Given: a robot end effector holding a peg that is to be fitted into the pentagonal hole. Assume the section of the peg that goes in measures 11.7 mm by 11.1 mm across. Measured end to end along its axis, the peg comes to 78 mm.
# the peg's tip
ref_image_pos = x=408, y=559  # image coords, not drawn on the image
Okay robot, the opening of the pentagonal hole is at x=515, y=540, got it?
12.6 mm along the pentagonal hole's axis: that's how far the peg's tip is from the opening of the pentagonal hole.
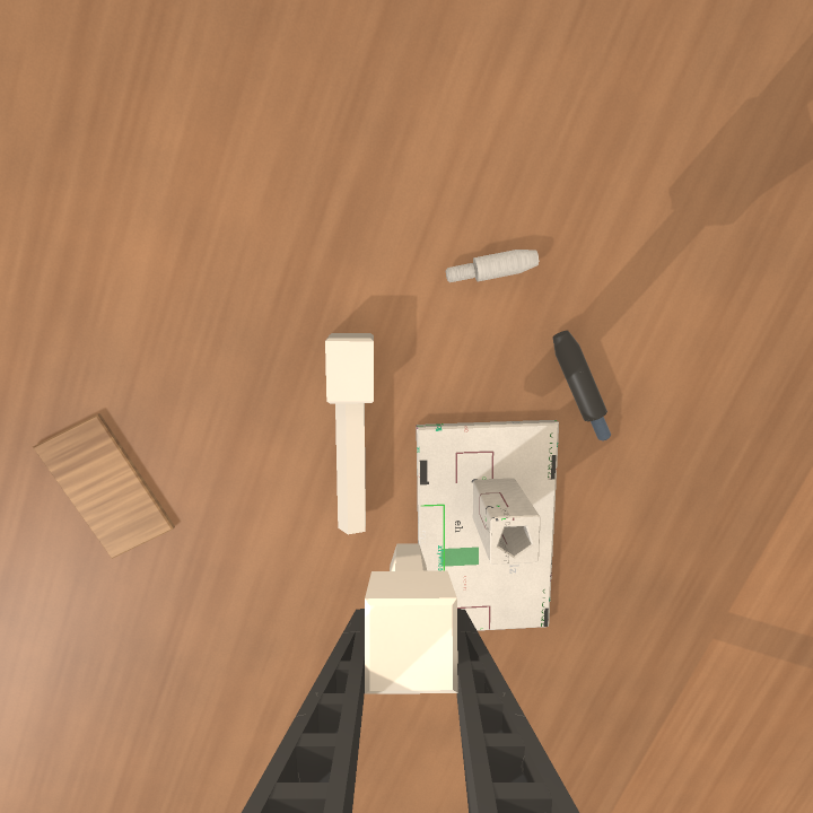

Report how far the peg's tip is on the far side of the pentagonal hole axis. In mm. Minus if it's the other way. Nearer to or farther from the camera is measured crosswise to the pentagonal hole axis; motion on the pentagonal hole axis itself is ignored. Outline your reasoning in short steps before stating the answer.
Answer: Leading end at x=408, y=559, pentagonal hole at x=515, y=540
Gap along the axis ≈ 12.6 mm
Pushed straight in, it lands at x=405, y=540
Its miss has a component of 32.5 px closer to the camera
Scale that way ≈ 2.59 px/mm
Offset = 32.5 / 2.59 = 12.5 mm
=> -12.5

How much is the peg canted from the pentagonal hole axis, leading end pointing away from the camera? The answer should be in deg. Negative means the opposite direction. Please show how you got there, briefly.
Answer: Leading end at x=408, y=559
50 mm back along its center line: x=409, y=603
If it were straight, that would be at x=420, y=667
The difference has a component of 57.1 px closer to the camera
At about 3.7 px/mm, that's 57.1 / 3.7 = 15.4 mm
Its tail end leans asin(15.4 / 50) = 18° that way, so its leading end points farther from the camera
=> +18

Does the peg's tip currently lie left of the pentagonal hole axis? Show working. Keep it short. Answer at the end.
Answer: Leading end at x=408, y=559, pentagonal hole at x=515, y=540
Gap along the axis ≈ 12.6 mm
Pushed straight in, it lands at x=405, y=540
Its miss has a component of 104.2 px left
Scale that way ≈ 2.87 px/mm
Offset = 104.2 / 2.87 = 36.3 mm
=> yes

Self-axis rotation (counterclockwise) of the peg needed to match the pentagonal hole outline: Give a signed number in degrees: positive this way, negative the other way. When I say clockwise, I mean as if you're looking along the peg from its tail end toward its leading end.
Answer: +1
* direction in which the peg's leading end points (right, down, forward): [-0.01, 0.07, 1.00]
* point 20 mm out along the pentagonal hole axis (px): x=530, y=570
